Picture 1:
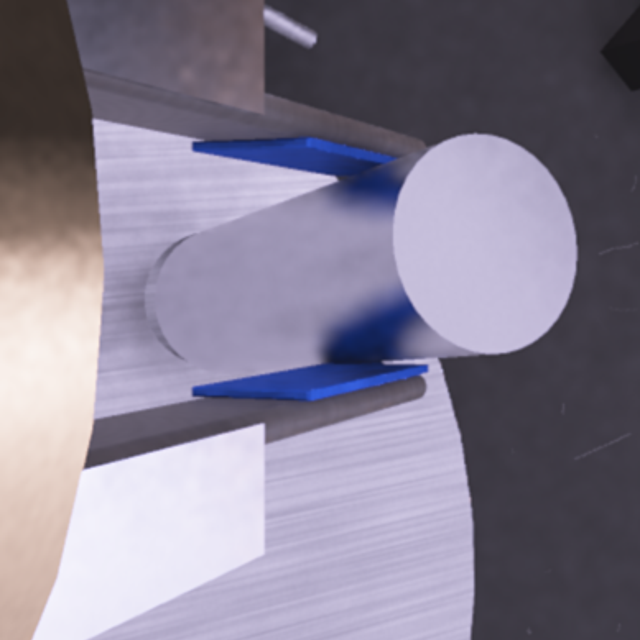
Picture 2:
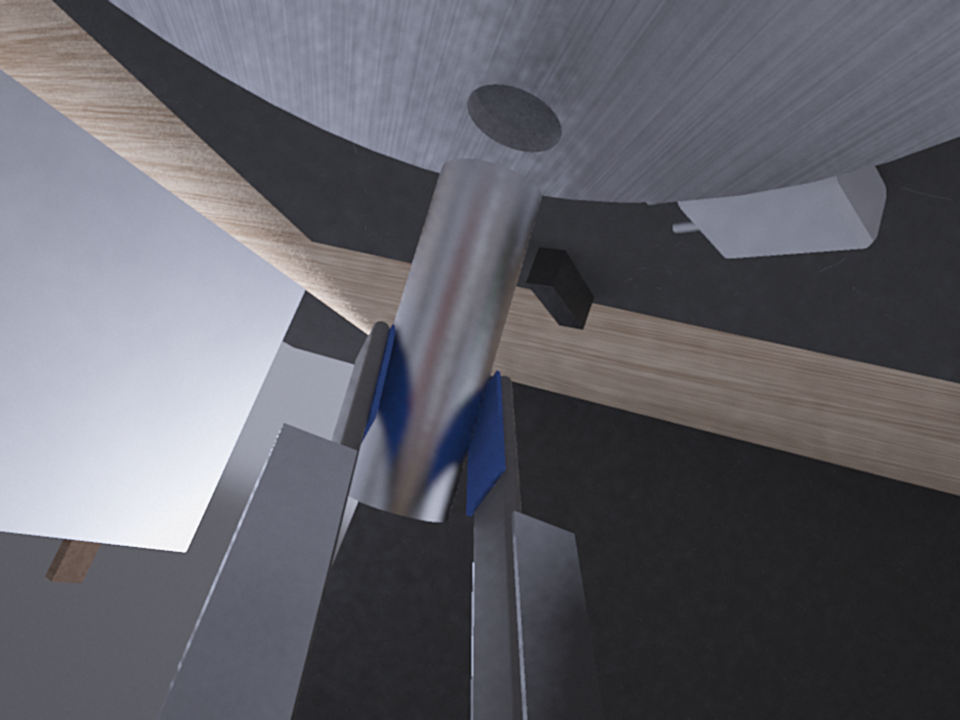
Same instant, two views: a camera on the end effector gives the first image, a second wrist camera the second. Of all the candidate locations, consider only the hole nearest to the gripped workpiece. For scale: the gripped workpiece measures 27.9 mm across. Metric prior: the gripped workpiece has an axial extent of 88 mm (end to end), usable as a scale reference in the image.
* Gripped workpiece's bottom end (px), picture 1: (228, 300)
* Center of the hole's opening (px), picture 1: (214, 298)
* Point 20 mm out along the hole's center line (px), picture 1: (242, 300)
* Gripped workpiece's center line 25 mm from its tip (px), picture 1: (283, 288)
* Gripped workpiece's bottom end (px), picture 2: (491, 184)
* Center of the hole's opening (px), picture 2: (514, 120)
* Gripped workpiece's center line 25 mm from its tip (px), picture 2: (465, 272)
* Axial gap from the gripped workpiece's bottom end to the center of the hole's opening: 22.4 mm
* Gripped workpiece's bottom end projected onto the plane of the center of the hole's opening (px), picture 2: (519, 115)
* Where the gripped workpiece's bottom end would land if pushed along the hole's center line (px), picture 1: (198, 297)
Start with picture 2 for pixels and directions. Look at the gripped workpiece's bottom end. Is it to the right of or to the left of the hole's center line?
Right
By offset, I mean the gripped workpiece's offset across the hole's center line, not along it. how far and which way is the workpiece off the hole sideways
0.8 mm right
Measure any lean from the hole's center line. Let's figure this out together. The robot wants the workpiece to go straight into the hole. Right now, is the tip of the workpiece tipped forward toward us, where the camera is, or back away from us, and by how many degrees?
Forward toward us, 6.6 degrees.
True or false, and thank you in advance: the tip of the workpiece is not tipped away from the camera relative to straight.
True
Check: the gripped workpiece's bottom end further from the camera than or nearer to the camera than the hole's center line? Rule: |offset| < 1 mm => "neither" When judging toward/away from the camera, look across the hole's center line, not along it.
Nearer
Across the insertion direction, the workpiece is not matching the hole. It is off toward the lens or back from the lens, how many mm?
Toward the lens, 3.3 mm.
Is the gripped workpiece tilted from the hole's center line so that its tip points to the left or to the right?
Left
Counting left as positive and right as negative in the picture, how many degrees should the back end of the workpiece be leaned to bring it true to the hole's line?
5.0°
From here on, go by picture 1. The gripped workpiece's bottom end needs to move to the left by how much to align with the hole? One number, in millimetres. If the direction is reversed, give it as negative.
-3.4
